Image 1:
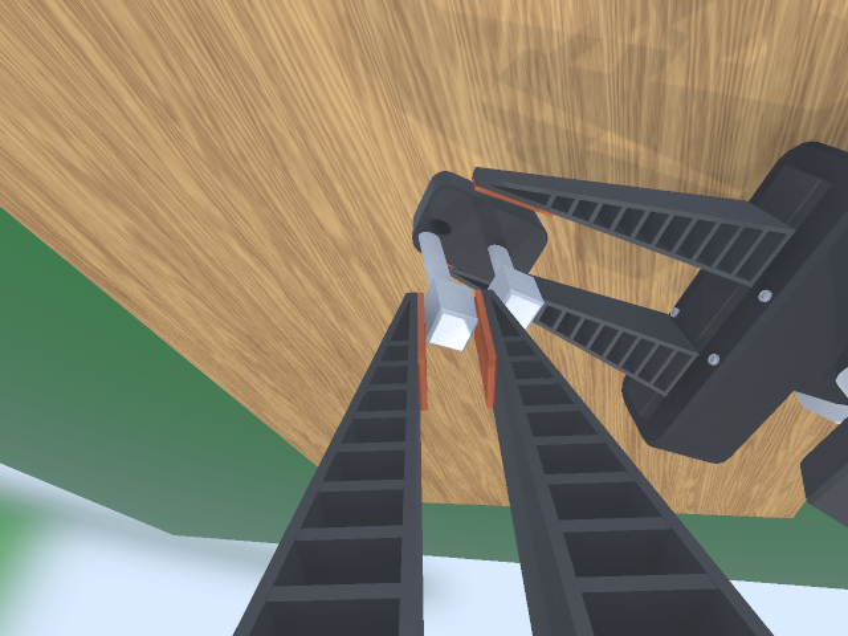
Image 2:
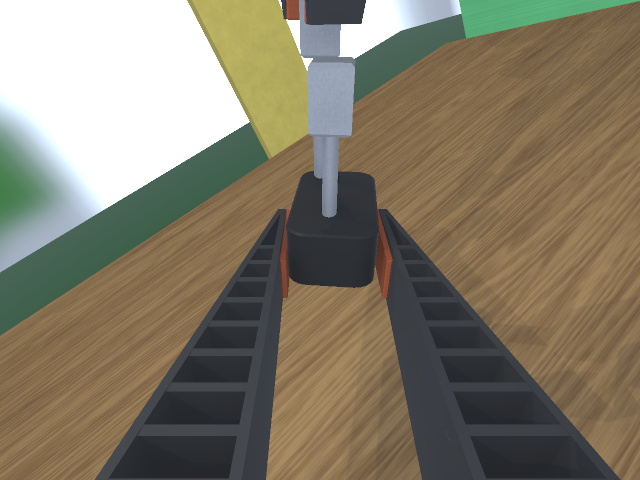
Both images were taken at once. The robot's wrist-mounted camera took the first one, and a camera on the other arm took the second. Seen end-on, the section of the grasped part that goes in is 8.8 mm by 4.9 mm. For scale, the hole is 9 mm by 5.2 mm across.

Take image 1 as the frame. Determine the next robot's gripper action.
Swing the grasped part's tail end 5 deg to the left and 2 deg toward the viewer, pivoting on its tip. Roll it 3 deg clockwise, as seen from its tail end. Move the grasped part 4.5 mm to the right and 3.7 mm toward the viewer. Then push it straight in.

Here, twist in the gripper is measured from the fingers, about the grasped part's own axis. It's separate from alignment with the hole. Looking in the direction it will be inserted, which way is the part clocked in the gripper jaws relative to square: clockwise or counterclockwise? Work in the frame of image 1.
Clockwise

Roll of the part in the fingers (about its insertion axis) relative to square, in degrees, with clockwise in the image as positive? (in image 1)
24°

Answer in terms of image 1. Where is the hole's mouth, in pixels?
(440, 227)

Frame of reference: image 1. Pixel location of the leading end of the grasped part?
(429, 238)

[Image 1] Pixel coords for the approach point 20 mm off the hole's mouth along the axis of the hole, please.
(442, 248)

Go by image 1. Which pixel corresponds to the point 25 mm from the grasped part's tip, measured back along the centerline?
(436, 269)

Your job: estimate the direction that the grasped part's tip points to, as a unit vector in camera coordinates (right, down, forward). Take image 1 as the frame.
[-0.09, -0.55, 0.83]

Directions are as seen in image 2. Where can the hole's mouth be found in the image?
(333, 178)

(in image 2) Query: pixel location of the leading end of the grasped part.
(320, 172)

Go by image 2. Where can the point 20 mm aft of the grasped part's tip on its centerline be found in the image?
(320, 124)

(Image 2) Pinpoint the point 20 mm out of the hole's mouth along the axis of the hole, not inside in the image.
(334, 128)

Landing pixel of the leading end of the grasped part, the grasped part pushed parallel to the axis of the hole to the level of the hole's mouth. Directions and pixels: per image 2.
(320, 176)

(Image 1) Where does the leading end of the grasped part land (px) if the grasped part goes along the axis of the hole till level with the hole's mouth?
(429, 237)

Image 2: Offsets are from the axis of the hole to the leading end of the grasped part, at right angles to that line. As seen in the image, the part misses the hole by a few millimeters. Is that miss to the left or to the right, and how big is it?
To the left, 5.3 mm

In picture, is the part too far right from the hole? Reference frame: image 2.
No
